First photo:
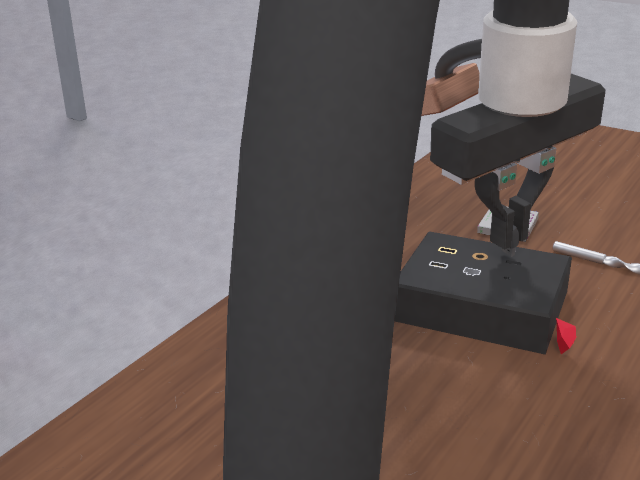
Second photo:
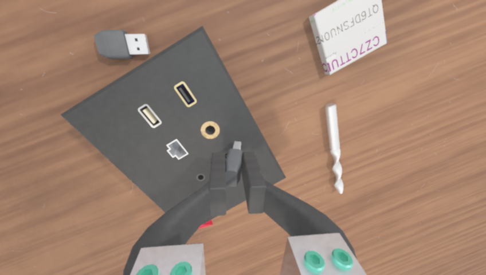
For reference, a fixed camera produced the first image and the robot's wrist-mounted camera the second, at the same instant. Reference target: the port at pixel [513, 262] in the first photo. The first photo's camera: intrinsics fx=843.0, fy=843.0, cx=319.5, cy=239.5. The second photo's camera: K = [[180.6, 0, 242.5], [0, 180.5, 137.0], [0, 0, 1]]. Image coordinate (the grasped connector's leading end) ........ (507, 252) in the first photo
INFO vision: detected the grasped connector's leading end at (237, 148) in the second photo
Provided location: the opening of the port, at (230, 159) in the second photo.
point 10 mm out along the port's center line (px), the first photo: (514, 251)
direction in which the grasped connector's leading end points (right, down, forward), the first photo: [0.13, 0.71, 0.69]
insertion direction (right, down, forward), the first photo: [0.02, 0.88, 0.47]
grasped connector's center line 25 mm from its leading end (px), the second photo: (232, 172)
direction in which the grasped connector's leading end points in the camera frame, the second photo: [0.09, -0.52, 0.85]
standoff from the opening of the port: 3 mm
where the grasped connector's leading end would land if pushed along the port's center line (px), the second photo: (236, 146)
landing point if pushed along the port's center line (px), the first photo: (507, 255)

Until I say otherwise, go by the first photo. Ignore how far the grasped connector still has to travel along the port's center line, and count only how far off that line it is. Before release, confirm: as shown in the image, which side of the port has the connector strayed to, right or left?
Left

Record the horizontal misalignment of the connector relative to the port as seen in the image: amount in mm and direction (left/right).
5 mm left

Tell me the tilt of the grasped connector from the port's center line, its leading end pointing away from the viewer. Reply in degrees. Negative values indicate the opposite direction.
+17

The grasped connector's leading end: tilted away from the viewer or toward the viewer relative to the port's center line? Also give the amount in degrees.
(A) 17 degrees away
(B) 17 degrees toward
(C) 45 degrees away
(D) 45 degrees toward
A

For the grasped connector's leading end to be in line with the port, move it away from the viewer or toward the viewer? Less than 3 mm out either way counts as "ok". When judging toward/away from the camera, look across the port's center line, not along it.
toward

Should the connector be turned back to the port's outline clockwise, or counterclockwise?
counterclockwise

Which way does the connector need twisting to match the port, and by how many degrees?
Counterclockwise, 31°

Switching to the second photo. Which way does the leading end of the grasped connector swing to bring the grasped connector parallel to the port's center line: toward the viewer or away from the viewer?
away

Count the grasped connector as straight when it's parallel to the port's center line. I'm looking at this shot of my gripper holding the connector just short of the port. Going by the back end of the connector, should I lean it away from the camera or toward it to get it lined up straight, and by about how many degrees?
Toward the camera, 6°
